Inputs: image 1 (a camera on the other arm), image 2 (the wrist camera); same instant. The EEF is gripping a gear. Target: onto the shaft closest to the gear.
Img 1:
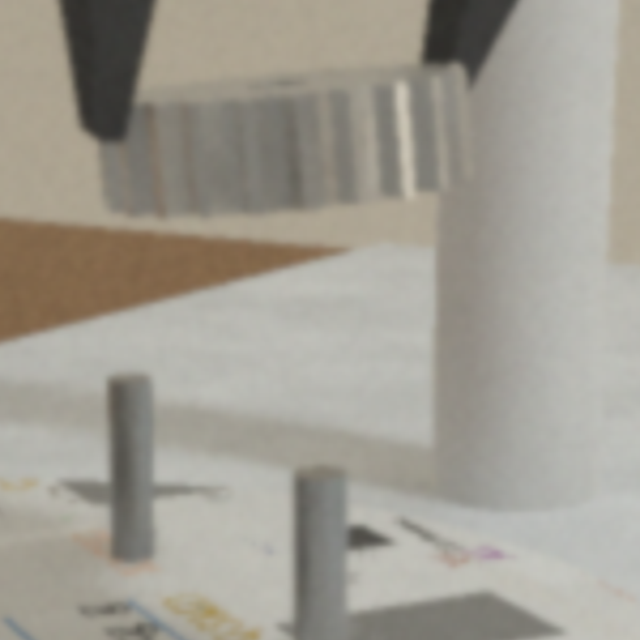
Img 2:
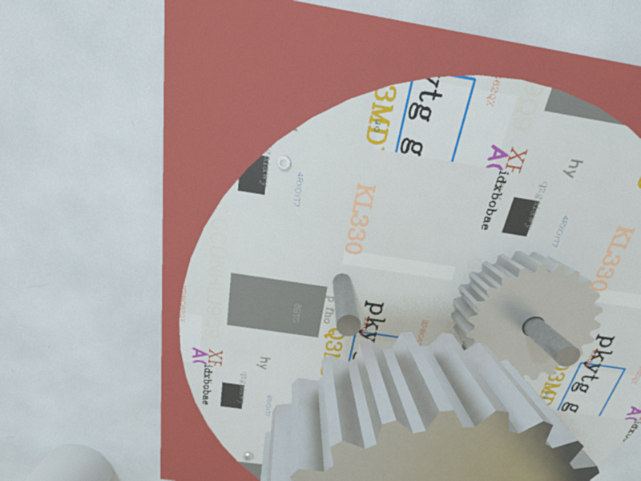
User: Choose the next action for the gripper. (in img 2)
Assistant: Swing the gear's back end 3° left and 4° towards the camera, pivoting on its leading end. Shift the gear 6.6 mm left. Then slide it straight on.
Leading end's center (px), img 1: (289, 190)
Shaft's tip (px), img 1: (320, 472)
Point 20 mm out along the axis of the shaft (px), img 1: (320, 345)
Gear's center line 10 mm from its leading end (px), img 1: (282, 122)
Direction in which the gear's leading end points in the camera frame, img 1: [0.09, 0.98, 0.20]
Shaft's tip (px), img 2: (348, 325)
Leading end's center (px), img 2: (399, 442)
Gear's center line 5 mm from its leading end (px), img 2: (407, 467)
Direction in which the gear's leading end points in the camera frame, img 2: [-0.07, -0.36, 0.93]
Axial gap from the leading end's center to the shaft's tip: 44.1 mm
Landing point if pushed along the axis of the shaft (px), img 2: (368, 322)
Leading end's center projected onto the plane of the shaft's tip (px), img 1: (289, 480)
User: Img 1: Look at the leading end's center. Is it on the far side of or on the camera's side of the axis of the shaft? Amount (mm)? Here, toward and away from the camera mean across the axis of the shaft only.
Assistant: 4.7 mm to the camera's side
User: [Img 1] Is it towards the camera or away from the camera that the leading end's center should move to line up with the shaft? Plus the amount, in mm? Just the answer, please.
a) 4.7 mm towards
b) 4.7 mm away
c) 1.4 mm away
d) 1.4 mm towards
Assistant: b
